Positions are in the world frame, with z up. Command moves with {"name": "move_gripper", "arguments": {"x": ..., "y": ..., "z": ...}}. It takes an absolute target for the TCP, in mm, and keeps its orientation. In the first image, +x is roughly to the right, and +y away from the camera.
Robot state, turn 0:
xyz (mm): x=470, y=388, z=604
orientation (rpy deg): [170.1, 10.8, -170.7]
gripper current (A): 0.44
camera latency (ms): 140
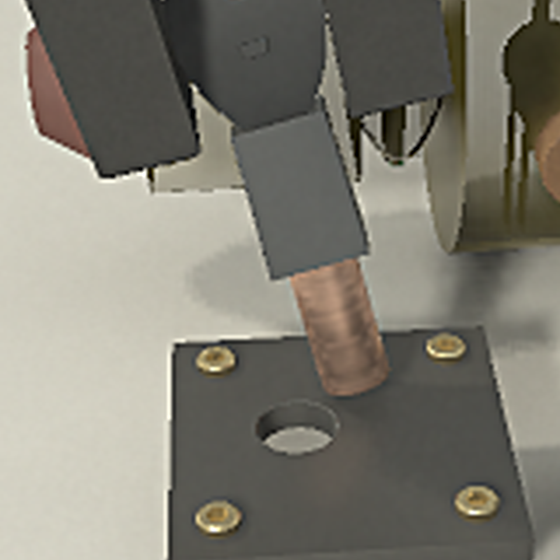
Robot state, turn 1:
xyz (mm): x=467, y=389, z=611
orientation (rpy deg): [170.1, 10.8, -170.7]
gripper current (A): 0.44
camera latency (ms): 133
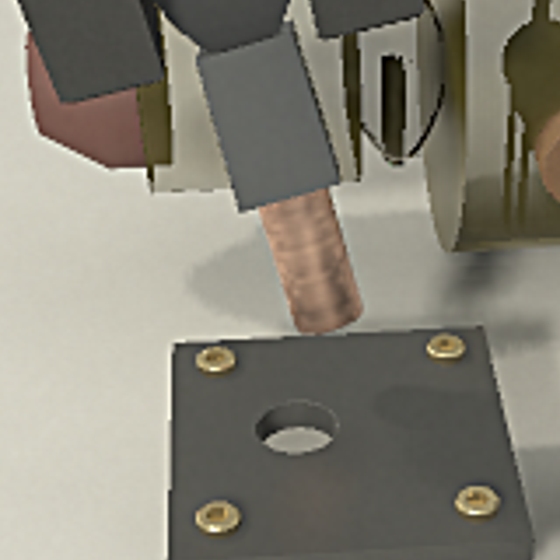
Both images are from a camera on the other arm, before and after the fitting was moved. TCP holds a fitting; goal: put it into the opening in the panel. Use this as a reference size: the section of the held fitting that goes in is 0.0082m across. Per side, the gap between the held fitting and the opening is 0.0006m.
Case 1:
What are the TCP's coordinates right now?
x=467, y=389, z=611
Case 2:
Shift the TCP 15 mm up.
{"name": "move_gripper", "arguments": {"x": 467, "y": 389, "z": 626}}
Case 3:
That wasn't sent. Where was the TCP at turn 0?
x=470, y=388, z=604
